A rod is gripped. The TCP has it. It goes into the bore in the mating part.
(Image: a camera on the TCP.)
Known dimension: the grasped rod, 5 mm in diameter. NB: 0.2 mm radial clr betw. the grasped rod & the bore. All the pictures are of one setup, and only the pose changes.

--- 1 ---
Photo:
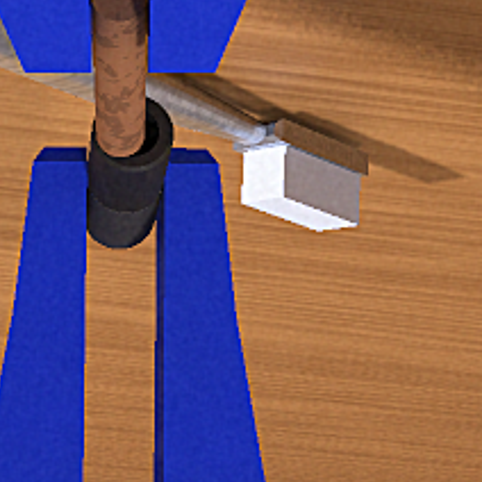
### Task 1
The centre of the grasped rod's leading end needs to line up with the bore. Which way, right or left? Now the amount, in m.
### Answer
0.001 m right
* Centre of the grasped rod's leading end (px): (120,134)

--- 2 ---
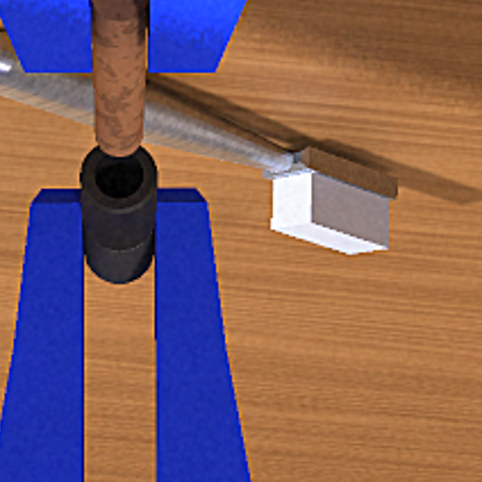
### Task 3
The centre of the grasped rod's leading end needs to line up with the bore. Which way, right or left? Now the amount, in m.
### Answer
0.000 m
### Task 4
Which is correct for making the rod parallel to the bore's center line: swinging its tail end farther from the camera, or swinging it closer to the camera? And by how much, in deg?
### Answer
0 deg
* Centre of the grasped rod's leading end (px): (119,133)

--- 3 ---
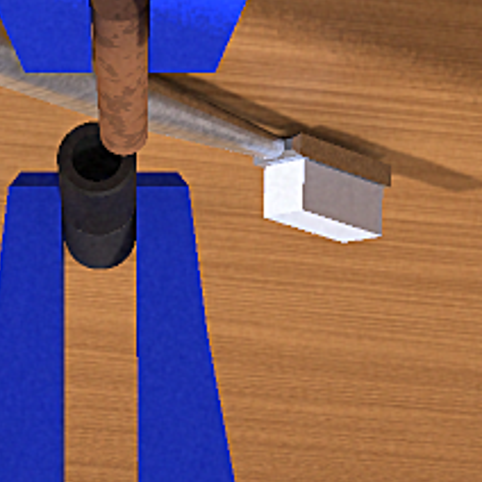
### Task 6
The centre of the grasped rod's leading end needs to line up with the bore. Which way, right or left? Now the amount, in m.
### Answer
0.003 m left
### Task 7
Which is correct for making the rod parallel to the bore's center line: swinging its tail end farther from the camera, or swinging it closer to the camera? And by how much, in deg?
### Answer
0 deg
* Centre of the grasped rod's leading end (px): (124,132)

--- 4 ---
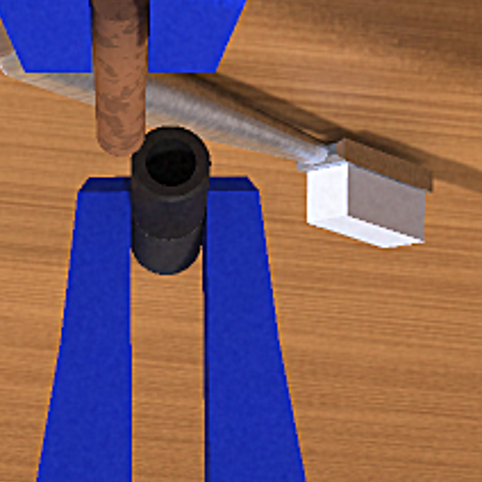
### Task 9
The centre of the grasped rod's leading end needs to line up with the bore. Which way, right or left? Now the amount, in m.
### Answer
0.005 m right
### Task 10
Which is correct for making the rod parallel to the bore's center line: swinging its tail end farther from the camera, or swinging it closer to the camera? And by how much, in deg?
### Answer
0 deg
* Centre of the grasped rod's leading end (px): (120,133)

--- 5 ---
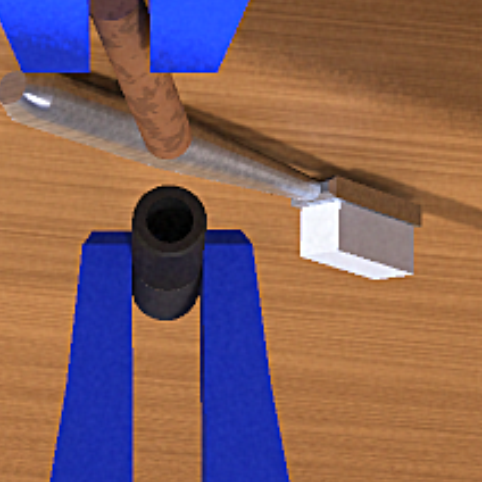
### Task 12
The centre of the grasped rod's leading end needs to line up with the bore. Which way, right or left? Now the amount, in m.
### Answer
0.001 m right
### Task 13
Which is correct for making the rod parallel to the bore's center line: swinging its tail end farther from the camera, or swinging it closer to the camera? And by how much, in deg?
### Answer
0 deg
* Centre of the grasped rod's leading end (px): (168,136)

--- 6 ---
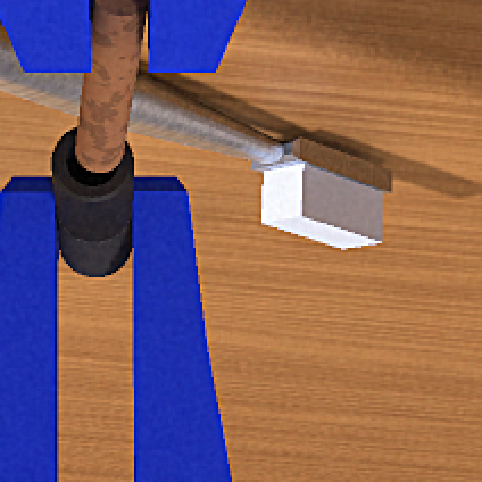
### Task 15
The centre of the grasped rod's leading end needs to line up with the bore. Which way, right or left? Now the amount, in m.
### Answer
0.001 m left
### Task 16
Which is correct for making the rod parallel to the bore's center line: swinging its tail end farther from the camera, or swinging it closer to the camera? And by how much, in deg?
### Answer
3 deg closer
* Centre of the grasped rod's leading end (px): (99,150)

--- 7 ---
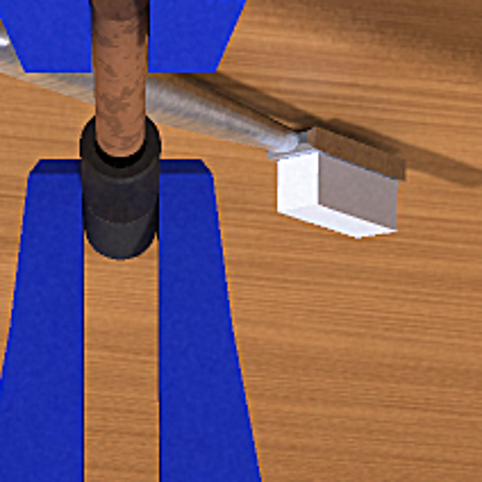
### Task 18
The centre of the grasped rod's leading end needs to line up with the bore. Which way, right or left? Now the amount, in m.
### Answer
0.000 m
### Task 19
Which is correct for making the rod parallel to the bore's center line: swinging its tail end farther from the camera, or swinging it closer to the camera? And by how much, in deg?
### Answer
0 deg
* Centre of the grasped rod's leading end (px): (120,134)

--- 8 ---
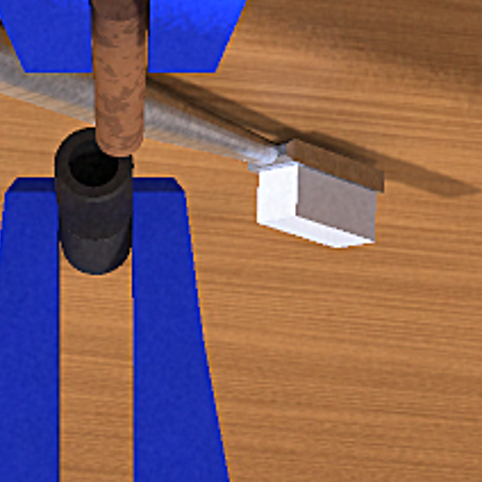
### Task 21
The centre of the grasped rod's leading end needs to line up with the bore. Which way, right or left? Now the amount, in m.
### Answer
0.003 m left
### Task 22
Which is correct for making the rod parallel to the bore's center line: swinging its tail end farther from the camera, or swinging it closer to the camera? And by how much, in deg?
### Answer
0 deg
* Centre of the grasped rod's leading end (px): (119,134)
